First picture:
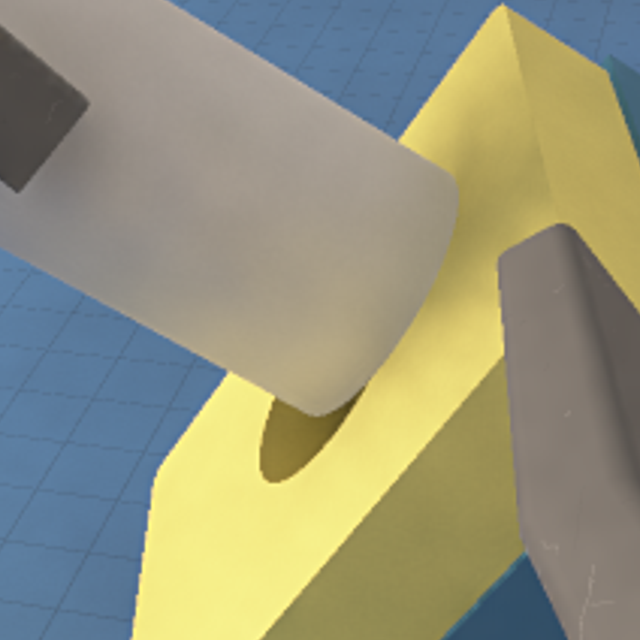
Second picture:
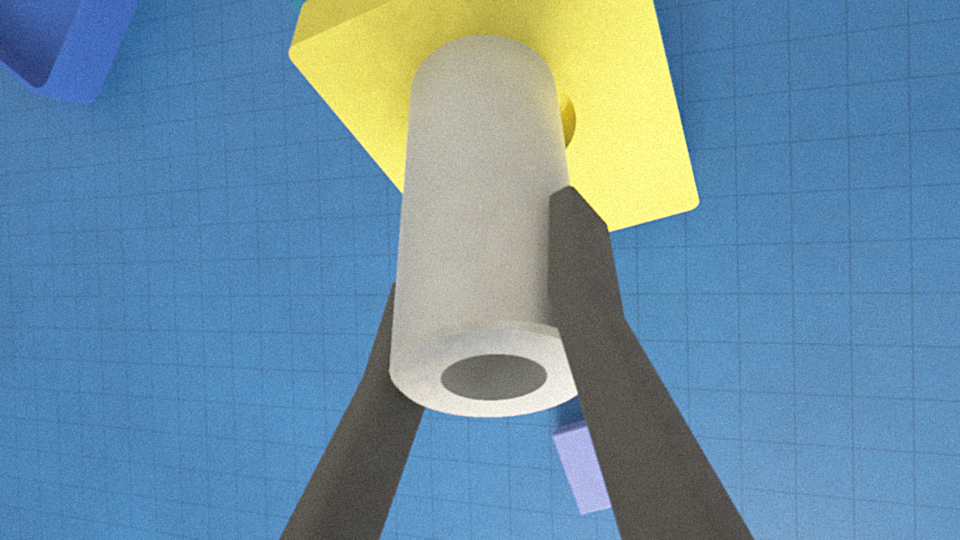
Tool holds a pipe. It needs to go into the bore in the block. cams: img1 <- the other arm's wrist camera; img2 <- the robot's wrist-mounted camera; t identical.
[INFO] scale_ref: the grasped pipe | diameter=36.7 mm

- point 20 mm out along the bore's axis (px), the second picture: (509, 184)
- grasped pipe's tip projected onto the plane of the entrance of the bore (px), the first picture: (378, 295)
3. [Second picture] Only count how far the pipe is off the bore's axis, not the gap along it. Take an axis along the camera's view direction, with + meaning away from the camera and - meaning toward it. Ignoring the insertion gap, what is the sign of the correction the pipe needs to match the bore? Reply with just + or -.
+
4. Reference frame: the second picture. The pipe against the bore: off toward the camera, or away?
toward the camera
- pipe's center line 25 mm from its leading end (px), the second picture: (486, 171)
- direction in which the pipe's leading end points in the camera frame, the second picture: [-0.03, -0.81, 0.58]
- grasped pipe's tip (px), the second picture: (483, 100)
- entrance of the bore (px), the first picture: (330, 363)
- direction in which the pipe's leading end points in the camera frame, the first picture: [0.86, 0.43, 0.28]
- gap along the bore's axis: 0.6 mm
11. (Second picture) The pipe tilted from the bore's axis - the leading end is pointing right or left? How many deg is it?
left, 1°
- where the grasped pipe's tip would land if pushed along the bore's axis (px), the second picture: (483, 99)
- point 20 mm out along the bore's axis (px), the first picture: (206, 293)
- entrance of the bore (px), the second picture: (506, 128)
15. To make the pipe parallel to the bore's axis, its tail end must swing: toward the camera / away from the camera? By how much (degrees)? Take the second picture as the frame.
away, 1°
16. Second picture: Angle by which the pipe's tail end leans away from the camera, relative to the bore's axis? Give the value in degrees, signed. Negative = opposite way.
-1
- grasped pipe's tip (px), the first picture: (374, 293)
